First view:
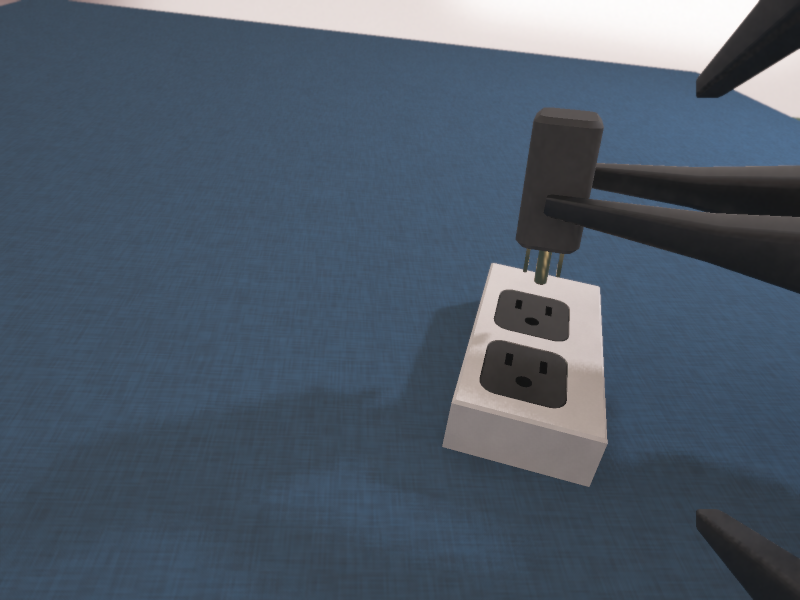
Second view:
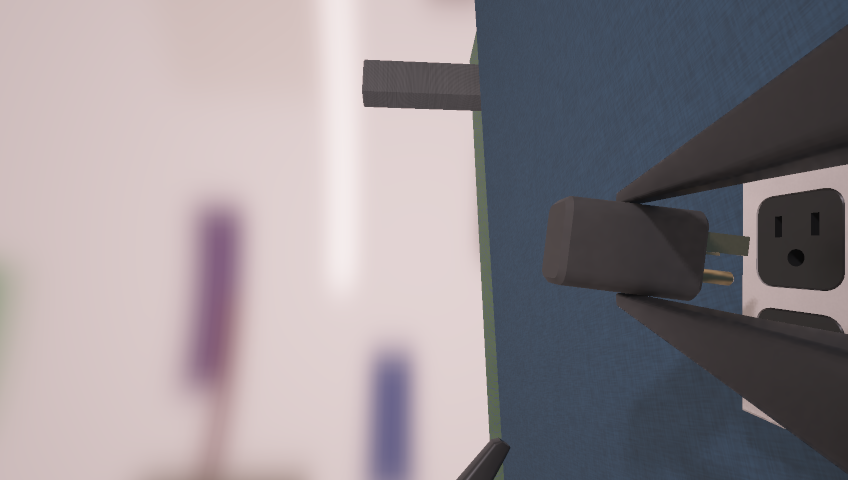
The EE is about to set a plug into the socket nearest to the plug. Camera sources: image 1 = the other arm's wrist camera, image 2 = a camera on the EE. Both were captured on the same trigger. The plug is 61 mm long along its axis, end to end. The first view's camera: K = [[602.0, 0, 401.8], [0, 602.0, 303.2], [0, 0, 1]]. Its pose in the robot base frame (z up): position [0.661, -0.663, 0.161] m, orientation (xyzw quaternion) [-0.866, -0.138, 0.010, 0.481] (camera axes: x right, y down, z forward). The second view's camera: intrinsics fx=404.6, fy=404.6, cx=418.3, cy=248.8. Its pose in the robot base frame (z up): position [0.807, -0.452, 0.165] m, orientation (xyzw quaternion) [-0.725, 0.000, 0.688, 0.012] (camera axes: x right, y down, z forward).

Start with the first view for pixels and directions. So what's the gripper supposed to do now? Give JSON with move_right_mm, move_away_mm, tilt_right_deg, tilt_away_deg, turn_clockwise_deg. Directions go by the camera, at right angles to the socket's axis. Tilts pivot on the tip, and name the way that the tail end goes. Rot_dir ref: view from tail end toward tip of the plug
{"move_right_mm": 0.9, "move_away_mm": 7.7, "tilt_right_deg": 5, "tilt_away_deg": -6, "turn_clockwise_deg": -1}

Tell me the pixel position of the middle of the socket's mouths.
(532, 314)

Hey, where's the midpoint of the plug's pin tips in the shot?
(540, 277)

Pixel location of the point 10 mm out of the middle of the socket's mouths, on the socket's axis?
(538, 293)

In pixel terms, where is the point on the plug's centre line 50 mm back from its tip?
(564, 145)

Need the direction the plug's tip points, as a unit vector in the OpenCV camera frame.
[-0.06, 0.90, 0.43]

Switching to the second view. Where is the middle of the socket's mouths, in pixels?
(795, 240)

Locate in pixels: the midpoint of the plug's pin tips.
(731, 261)

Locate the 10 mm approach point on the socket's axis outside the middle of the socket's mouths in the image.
(767, 239)

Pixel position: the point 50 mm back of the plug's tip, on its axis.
(584, 244)

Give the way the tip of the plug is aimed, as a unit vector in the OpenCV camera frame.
[0.99, 0.12, -0.03]

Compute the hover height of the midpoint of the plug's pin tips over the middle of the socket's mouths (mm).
22 mm

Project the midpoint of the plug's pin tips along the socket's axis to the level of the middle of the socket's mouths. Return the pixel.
(791, 262)

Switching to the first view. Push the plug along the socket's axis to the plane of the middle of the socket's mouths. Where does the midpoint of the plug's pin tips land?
(528, 322)
